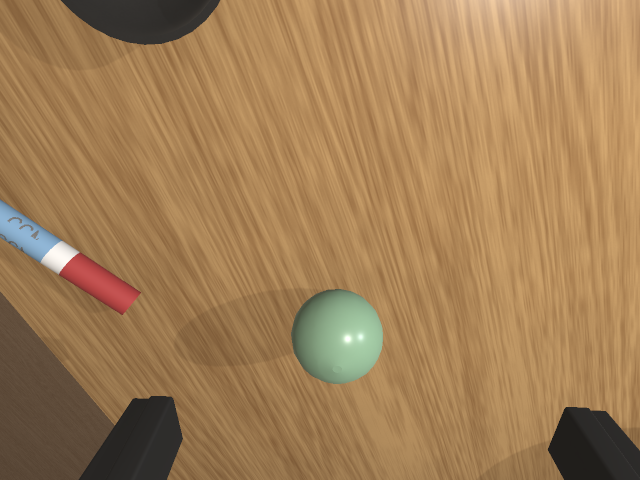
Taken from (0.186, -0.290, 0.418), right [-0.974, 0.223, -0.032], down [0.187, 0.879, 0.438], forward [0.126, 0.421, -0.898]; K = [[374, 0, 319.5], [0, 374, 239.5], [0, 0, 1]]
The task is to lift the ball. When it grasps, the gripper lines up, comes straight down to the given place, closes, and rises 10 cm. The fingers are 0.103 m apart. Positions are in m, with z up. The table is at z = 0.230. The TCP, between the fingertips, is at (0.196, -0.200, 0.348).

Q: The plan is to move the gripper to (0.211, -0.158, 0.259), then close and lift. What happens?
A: It's held firmly, and lifts cleanly.

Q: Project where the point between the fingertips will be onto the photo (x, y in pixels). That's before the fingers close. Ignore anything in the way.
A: (338, 334)
